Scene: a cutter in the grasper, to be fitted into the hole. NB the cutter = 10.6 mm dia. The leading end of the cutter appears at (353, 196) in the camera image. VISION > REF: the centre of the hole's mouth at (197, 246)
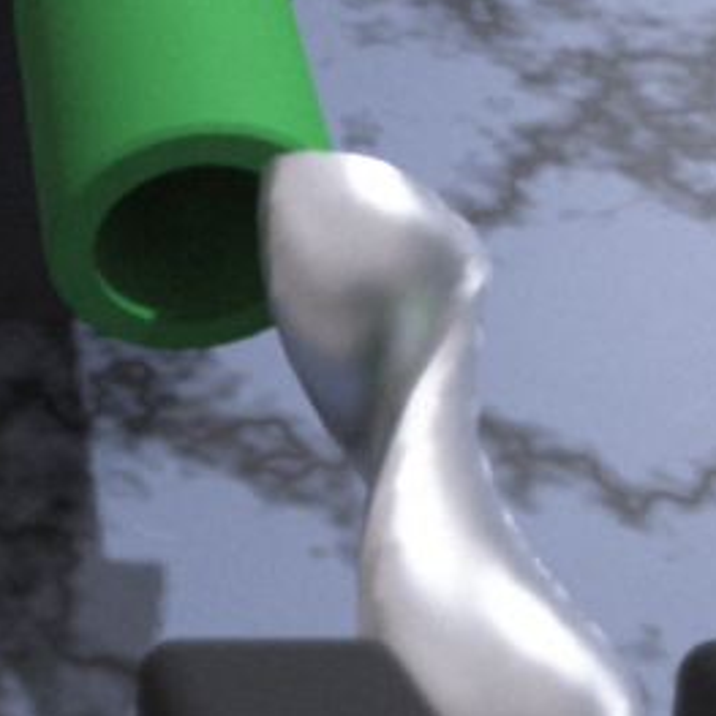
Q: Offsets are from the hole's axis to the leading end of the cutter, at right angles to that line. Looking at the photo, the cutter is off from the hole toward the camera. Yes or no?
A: Yes
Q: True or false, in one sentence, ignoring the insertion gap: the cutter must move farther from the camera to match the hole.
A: True, it must move farther from the camera.
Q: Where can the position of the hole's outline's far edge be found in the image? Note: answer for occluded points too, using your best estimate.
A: (218, 319)
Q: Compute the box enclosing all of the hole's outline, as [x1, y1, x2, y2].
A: [92, 164, 303, 322]
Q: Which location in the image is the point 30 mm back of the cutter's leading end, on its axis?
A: (487, 663)
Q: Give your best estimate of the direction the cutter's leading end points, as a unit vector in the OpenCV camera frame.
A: [0.00, -0.69, 0.72]
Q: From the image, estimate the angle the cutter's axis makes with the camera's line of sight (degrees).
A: 41°
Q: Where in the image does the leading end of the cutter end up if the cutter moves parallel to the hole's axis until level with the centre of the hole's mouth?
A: (353, 194)
